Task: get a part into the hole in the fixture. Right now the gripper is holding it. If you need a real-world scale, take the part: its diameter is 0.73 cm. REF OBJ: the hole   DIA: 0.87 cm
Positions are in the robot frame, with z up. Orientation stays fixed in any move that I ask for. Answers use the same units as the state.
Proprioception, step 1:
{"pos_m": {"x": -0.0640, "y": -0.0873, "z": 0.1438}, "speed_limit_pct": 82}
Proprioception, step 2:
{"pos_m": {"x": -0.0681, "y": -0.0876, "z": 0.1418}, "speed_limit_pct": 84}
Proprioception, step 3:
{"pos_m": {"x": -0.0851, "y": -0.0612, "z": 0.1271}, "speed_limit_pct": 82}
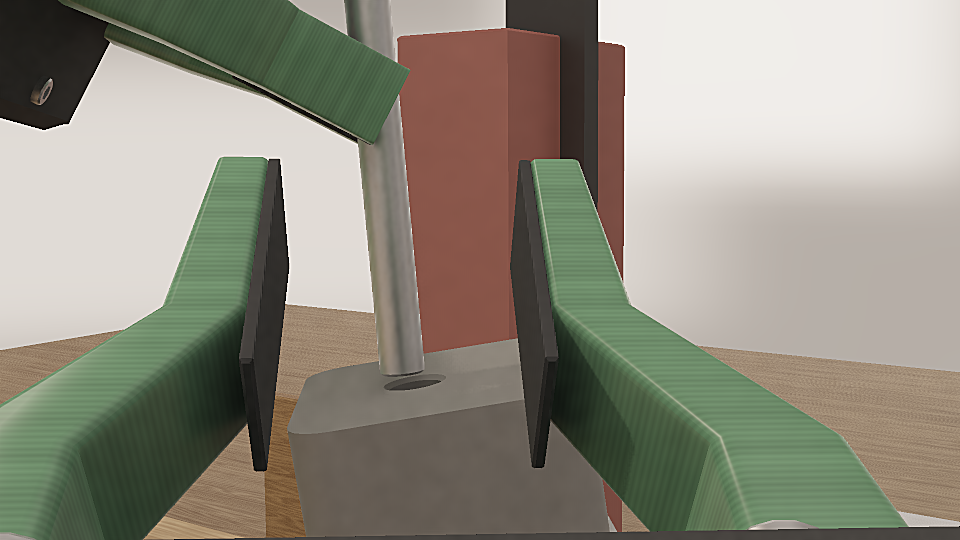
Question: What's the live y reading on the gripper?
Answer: -0.0612

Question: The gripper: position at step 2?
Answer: {"x": -0.0681, "y": -0.0876, "z": 0.1418}
